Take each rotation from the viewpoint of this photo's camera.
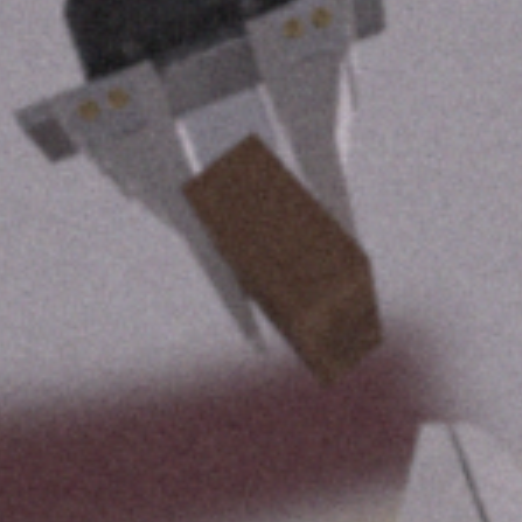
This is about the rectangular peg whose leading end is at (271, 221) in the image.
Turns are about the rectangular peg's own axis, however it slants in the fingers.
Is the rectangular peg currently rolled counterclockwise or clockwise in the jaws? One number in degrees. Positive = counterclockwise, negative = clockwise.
18
